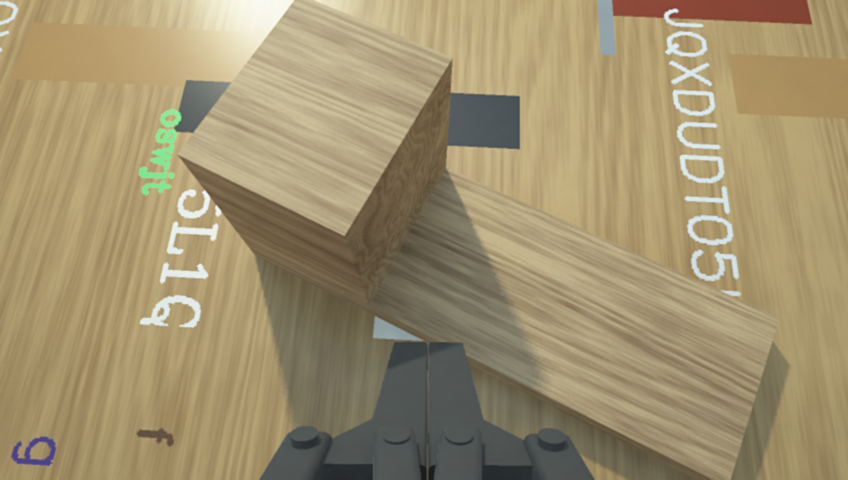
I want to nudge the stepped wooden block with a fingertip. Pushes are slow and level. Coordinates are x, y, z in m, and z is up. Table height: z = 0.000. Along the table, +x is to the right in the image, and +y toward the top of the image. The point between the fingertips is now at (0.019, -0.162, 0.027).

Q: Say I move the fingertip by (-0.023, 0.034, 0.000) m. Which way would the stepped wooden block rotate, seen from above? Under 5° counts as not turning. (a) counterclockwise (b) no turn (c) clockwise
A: c
